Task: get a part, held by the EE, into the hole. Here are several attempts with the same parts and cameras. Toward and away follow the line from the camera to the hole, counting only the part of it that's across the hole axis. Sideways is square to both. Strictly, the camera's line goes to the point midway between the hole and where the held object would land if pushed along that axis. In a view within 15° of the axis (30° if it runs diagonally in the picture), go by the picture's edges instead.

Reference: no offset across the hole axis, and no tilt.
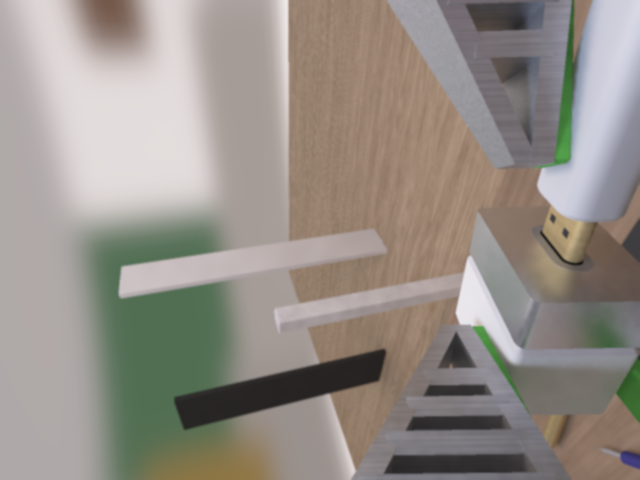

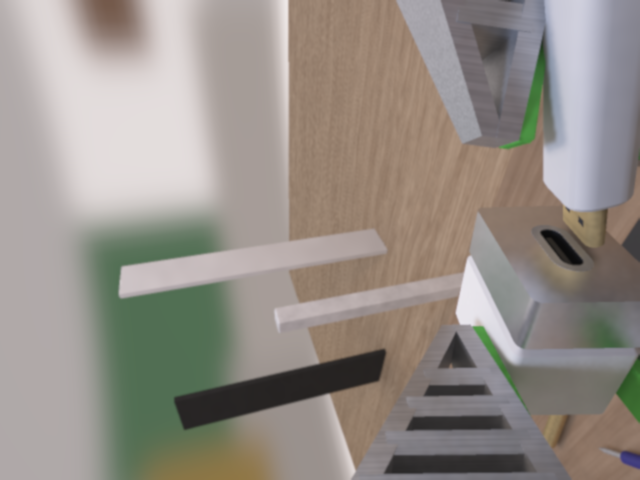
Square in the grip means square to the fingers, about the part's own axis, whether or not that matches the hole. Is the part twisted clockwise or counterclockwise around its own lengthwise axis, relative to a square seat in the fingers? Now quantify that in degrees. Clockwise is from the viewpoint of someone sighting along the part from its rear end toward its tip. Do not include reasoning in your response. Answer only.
0 degrees
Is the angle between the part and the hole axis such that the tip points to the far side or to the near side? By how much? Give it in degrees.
far side, 10 degrees
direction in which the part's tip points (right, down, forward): [0.30, 0.78, 0.55]

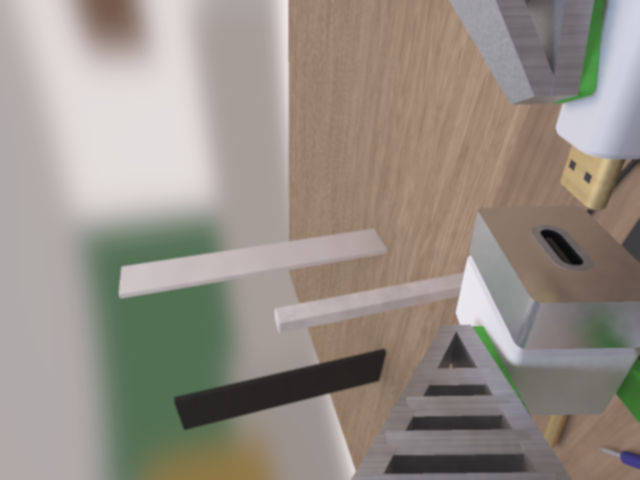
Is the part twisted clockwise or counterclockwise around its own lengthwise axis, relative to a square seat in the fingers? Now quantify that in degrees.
0 degrees
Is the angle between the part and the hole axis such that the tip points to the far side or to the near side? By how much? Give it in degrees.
0 degrees
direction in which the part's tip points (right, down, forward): [0.03, 0.83, 0.56]

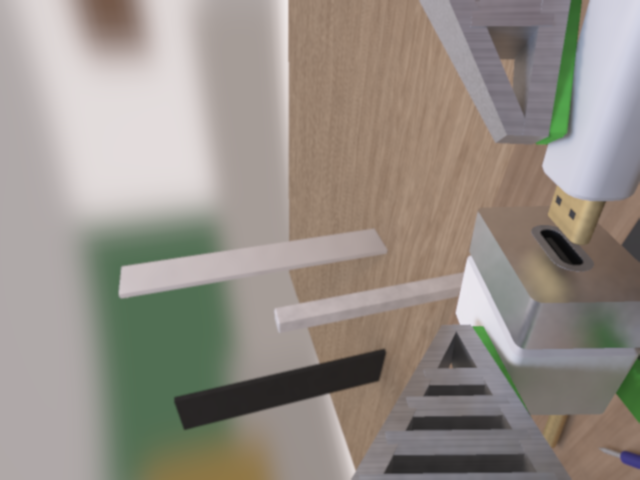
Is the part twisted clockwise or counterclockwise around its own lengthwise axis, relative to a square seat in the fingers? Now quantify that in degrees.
counterclockwise, 11 degrees
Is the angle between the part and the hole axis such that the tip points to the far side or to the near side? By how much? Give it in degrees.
0 degrees
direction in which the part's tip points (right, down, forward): [0.03, 0.83, 0.56]

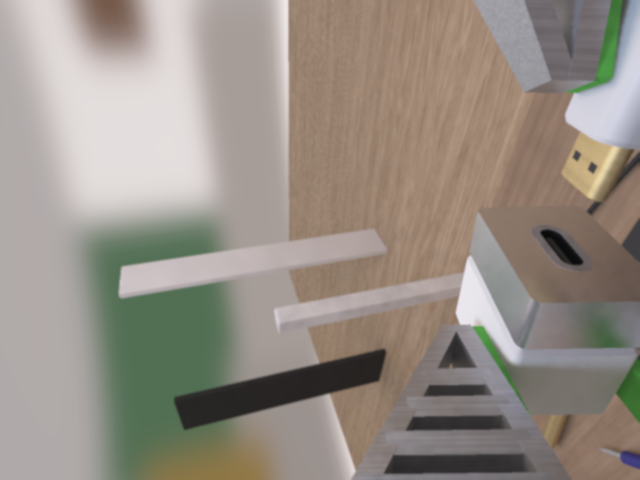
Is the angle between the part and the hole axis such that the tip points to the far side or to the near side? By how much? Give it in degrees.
near side, 5 degrees
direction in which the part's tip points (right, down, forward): [-0.10, 0.83, 0.56]

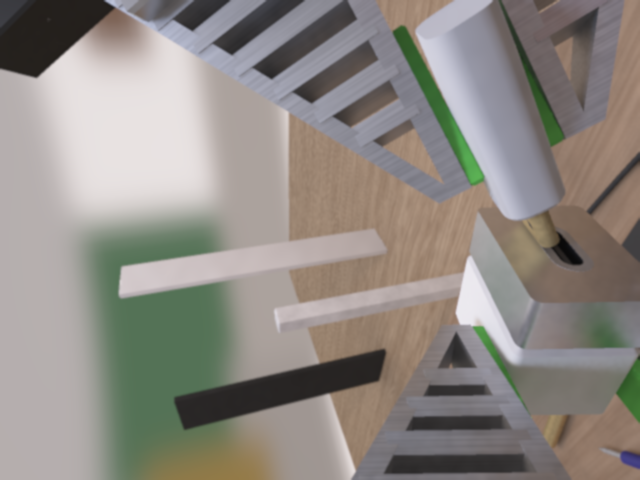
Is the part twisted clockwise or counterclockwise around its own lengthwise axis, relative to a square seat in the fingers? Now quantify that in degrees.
0 degrees
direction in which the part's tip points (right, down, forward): [0.54, 0.70, 0.47]

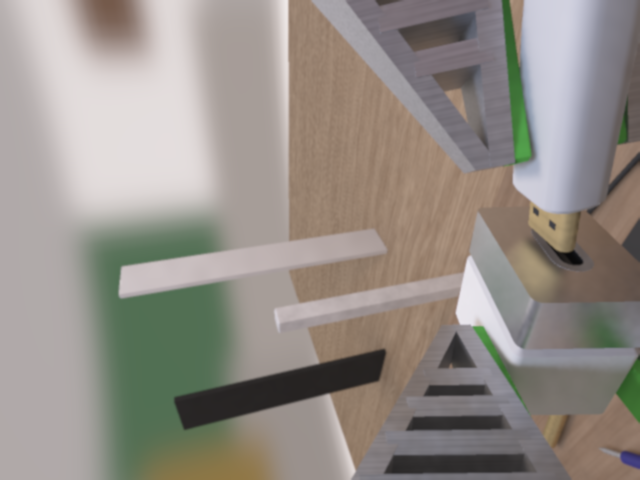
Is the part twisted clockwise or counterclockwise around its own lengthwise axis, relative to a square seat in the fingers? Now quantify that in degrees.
counterclockwise, 9 degrees
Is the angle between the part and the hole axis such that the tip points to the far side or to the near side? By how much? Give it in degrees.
far side, 6 degrees
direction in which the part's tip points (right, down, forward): [0.21, 0.80, 0.56]

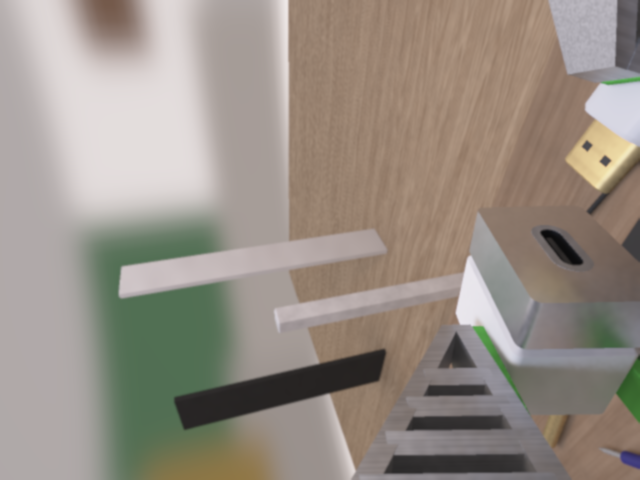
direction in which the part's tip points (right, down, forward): [-0.28, 0.72, 0.63]
